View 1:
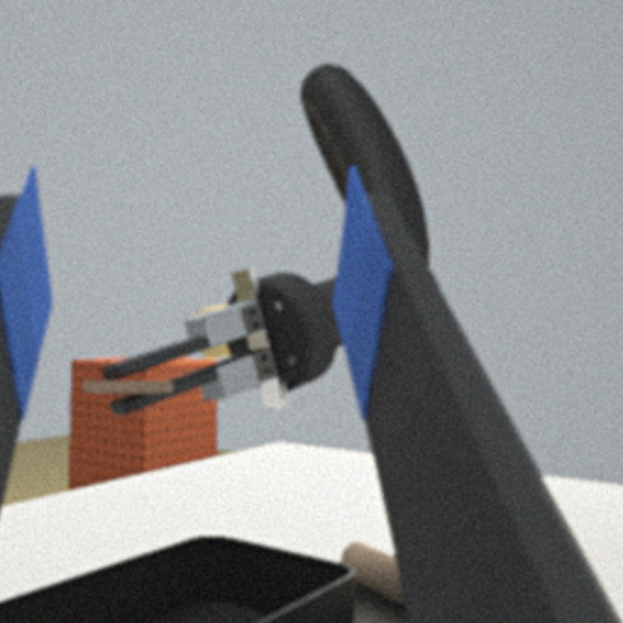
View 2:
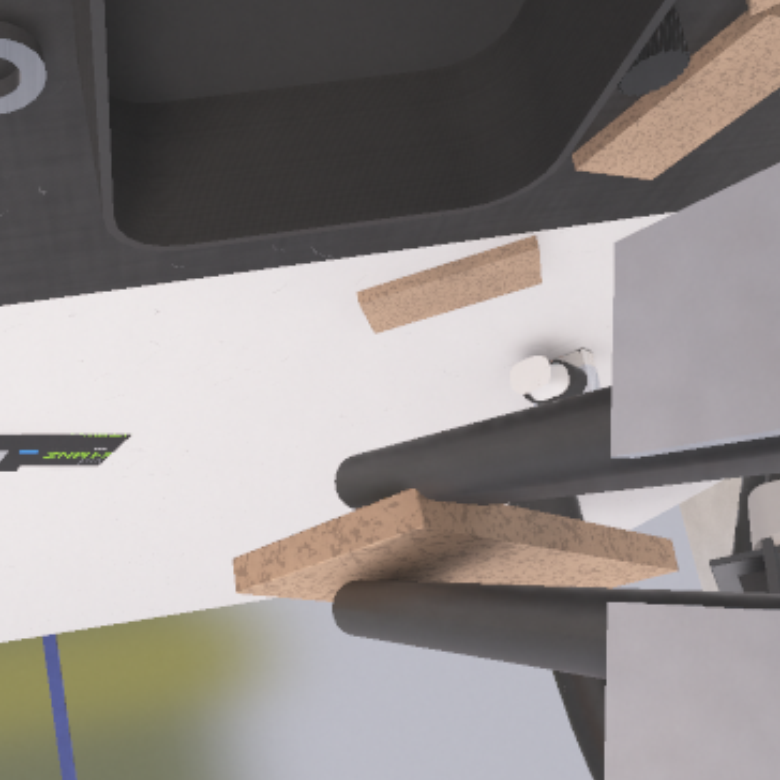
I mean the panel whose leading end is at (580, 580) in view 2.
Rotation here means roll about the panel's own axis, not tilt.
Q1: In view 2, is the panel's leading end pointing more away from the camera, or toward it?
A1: Away
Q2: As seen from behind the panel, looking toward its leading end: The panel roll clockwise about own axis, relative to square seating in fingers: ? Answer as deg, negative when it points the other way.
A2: -15.5
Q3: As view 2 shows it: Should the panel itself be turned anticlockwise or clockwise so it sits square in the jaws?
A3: Clockwise
